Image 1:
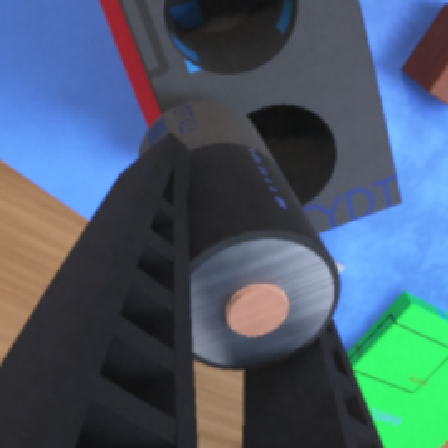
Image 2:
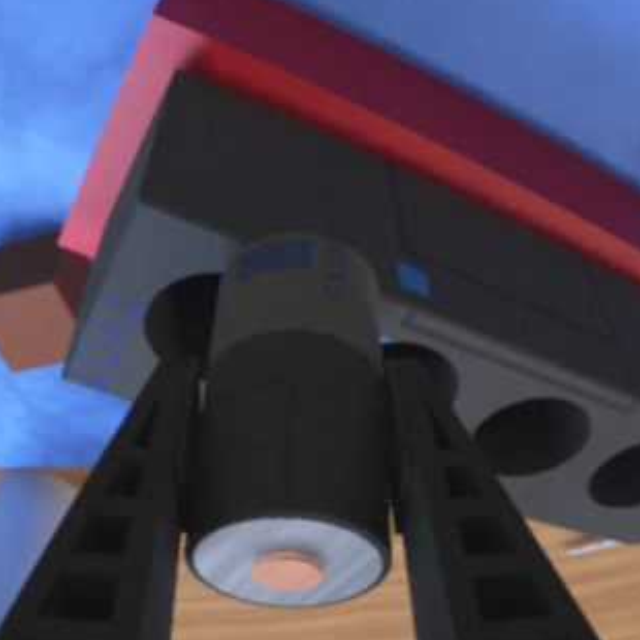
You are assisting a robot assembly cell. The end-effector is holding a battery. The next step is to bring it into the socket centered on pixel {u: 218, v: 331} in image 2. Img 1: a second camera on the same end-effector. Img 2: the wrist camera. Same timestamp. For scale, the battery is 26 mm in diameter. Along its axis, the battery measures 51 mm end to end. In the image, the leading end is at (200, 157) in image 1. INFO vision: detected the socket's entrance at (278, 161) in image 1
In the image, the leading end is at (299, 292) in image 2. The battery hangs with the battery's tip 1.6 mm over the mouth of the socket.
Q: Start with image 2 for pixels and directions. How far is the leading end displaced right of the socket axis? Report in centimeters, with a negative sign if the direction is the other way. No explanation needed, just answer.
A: 1.3
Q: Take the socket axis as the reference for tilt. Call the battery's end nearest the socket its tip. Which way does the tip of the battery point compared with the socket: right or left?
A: Right
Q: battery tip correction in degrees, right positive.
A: -2
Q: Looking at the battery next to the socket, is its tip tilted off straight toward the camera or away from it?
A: Its tip is tilted off toward the camera.
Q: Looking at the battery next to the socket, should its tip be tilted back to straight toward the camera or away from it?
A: Its tip should be tilted back away from the camera.
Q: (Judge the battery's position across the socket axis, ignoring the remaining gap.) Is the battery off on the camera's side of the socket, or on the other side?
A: the camera's side
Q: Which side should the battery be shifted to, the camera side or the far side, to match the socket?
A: The far side, 11 mm.
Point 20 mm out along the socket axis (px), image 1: (300, 206)
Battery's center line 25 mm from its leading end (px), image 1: (222, 218)
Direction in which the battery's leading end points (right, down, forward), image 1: [-0.23, -0.43, 0.87]
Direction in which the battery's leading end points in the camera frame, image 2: [0.00, -0.70, 0.72]
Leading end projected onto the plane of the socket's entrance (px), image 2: (299, 286)
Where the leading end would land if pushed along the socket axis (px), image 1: (199, 154)
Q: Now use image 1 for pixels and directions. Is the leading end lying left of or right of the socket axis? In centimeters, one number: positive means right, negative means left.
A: -1.5
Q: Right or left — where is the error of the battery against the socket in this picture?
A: Left
